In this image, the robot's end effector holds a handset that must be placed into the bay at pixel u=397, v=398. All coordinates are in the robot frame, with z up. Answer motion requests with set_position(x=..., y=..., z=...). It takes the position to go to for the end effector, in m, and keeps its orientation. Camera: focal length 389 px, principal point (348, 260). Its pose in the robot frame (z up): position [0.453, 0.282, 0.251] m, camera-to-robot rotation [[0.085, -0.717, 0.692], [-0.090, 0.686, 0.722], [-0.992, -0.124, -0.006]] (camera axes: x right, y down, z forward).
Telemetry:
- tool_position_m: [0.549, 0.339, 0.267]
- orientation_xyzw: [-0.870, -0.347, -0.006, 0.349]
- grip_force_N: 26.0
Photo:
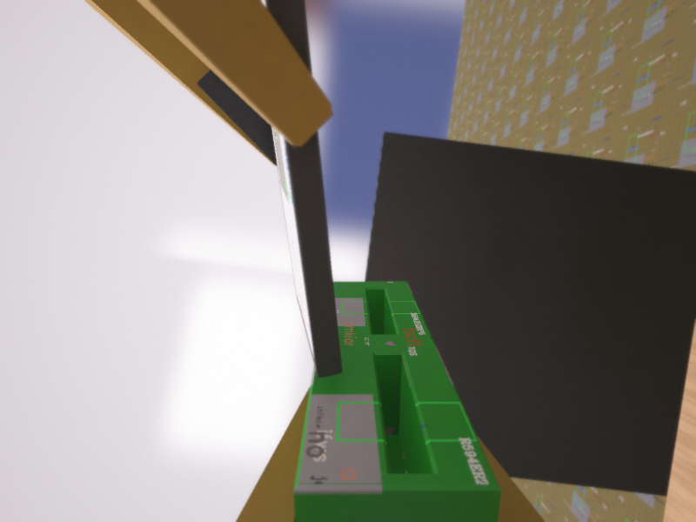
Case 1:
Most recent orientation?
[-0.870, -0.347, -0.006, 0.349]
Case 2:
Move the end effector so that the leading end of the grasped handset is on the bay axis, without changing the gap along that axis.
set_position(x=0.526, y=0.322, z=0.242)
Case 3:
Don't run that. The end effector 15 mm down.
set_position(x=0.549, y=0.339, z=0.252)
